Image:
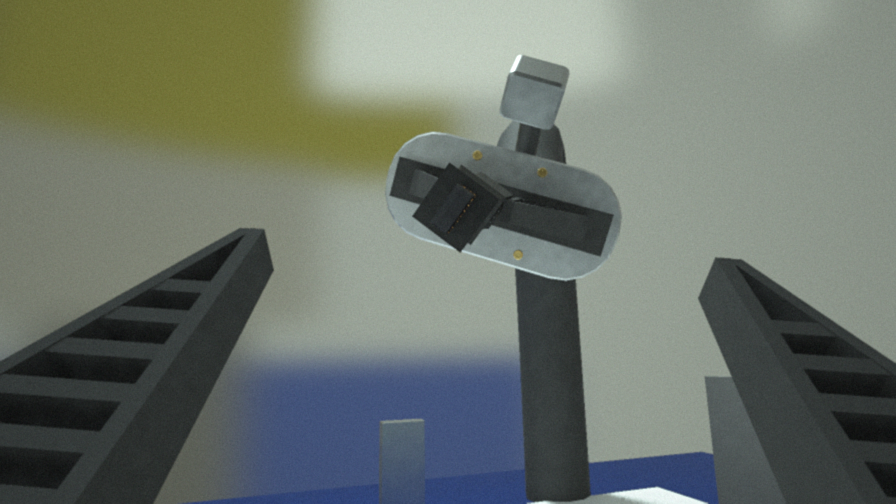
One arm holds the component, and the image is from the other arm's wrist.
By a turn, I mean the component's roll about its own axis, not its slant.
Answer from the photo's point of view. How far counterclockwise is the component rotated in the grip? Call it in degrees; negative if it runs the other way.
-21
